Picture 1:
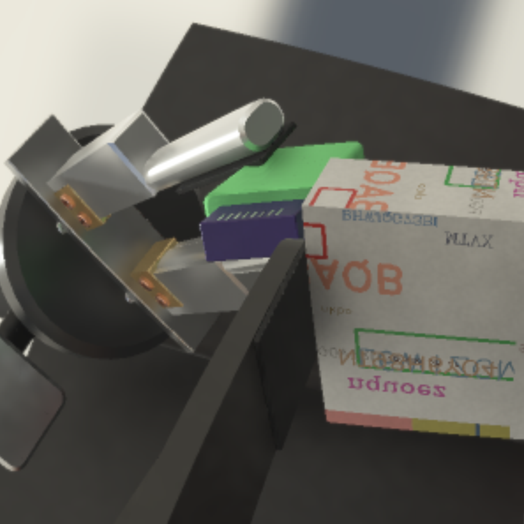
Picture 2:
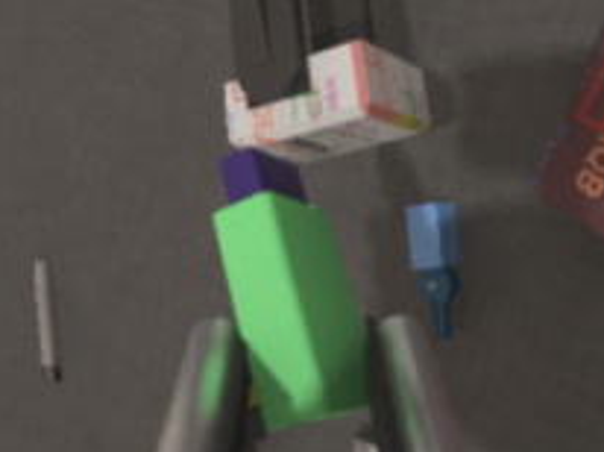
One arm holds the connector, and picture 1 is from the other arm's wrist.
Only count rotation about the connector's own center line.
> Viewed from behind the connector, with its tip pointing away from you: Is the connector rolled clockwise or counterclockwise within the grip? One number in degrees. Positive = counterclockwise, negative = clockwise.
29
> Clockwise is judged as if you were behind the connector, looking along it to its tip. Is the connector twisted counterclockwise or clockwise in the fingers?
Counterclockwise
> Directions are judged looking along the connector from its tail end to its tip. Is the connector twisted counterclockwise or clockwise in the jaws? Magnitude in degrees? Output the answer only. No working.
29° counterclockwise
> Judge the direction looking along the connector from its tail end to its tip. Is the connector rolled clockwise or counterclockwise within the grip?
Counterclockwise
